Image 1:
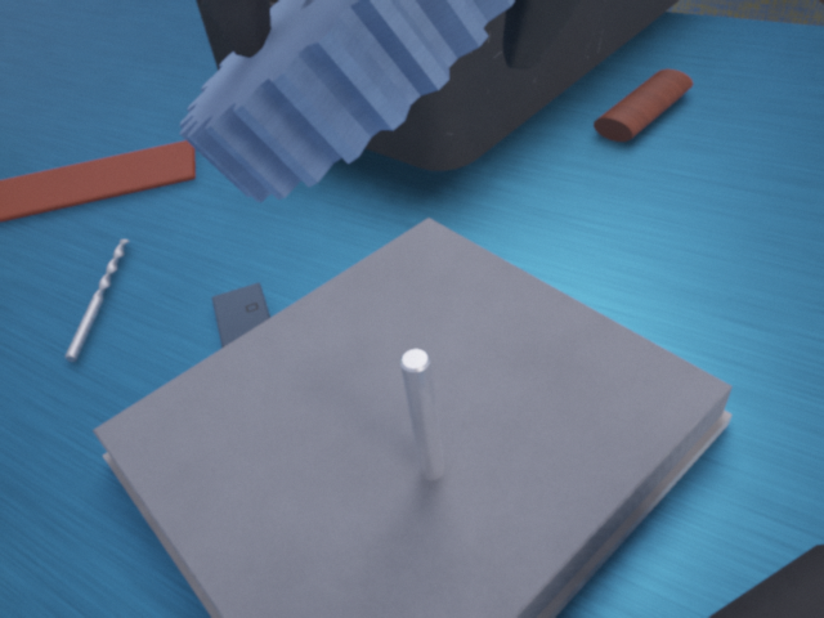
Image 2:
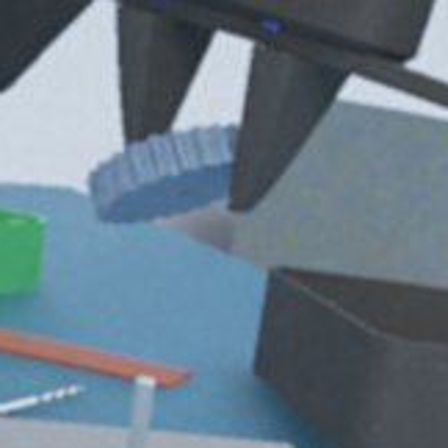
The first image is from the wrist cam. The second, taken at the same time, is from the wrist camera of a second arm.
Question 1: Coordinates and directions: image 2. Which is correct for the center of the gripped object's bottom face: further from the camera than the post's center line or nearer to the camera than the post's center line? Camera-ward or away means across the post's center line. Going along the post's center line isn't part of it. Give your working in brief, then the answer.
Image 2: lower end at (181, 194), post at (145, 379)
Image 1: lower end at (375, 64), post at (414, 358)
Let g be the gap along the axis, d the offset away from image 2's camera, and s the offset to the right in image 2
s ≈ 2.2 mm
In image 2 it looks 50.9 mm out along the axis: 0.97 g + 0.25 d = 50.9
In image 1 it looks 0.7 mm across the axis (right is positive): -0.48 d + 0.88 s = 0.7
Solving: g = 51.8 mm, d = 2.6 mm
Final answer: Further
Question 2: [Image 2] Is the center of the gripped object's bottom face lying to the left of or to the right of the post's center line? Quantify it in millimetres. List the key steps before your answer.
Lower end at (181, 194), post at (145, 379)
Gap along the axis ≈ 52.0 mm
Pushed straight on, it lands at (154, 378)
Its miss has a component of 8.0 px to the right
Scale that way ≈ 3.6 px/mm
Offset = 8.0 / 3.6 = 2.2 mm
Final answer: 2.2 mm right
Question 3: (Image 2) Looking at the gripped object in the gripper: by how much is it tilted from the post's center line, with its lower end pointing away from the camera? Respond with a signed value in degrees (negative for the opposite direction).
-21
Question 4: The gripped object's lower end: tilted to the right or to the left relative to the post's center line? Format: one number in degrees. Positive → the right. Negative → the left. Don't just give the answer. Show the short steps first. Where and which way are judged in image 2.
Lower end at (181, 194)
10 mm back along its center line: (170, 160)
If it were straight, that would be at (186, 157)
The difference has a component of 15.4 px to the left
At about 3.75 px/mm, that's 15.4 / 3.75 = 4.1 mm
Its rear end leans asin(4.1 / 10) = 24° that way, so its lower end points to the right
Final answer: 24
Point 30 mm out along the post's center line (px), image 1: (393, 220)
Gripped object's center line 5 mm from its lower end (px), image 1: (349, 32)
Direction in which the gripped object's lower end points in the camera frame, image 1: [0.61, 0.60, 0.51]
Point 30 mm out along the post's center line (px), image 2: (161, 273)
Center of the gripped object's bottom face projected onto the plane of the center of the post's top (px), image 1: (416, 344)
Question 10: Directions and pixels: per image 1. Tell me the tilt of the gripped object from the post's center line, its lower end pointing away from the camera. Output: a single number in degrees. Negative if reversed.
-6
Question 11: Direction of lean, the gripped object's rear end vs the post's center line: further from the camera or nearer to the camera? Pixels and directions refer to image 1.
Further
